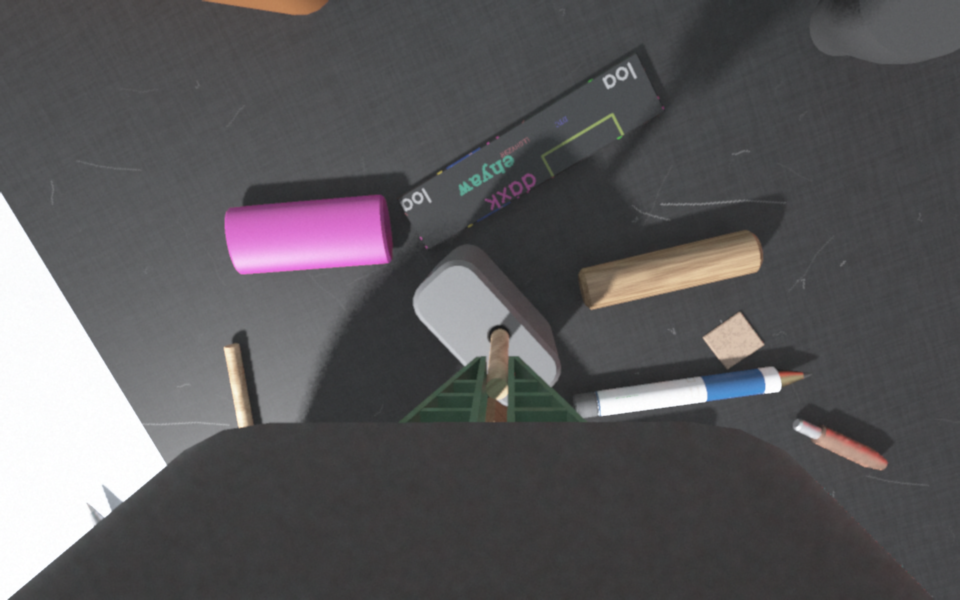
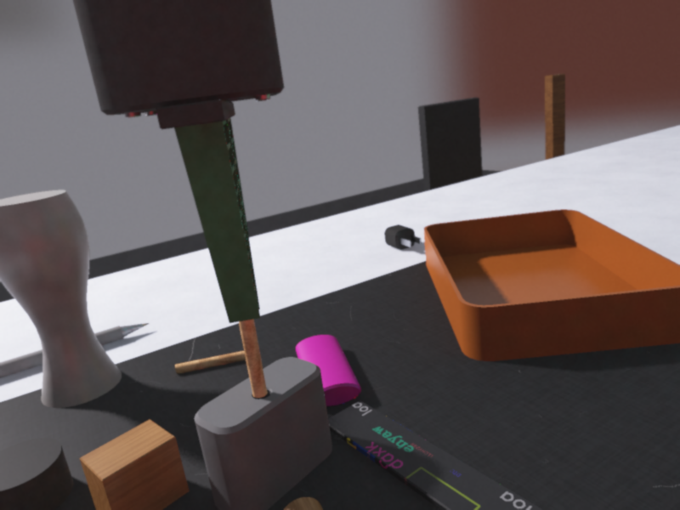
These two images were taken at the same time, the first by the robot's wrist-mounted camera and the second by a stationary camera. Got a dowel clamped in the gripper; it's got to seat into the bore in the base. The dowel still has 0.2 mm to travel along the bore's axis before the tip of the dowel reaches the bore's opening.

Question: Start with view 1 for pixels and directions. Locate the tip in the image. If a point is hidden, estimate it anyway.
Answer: (500, 337)

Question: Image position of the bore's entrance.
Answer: (499, 335)

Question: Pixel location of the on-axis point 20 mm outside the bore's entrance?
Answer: (498, 354)

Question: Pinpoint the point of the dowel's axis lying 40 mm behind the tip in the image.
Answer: (497, 380)

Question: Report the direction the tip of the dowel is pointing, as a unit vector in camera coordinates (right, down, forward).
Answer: [0.05, -0.23, 0.97]

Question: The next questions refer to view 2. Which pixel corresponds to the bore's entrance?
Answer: (262, 393)

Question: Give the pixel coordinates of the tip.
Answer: (260, 393)

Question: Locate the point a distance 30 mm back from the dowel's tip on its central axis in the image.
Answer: (248, 330)

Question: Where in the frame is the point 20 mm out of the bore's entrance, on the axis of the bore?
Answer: (254, 352)

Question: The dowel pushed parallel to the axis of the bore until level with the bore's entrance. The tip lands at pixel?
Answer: (260, 394)

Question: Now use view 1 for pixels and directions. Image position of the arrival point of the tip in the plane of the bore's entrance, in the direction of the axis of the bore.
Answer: (500, 337)

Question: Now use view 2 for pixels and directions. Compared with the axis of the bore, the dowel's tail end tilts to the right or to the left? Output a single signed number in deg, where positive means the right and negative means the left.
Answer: 0

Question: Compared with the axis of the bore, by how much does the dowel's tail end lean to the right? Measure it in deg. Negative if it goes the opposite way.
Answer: 0

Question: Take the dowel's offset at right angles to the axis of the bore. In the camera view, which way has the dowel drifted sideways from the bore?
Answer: To the left

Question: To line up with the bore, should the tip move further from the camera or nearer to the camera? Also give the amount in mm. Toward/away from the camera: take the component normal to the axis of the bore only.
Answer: 0 mm
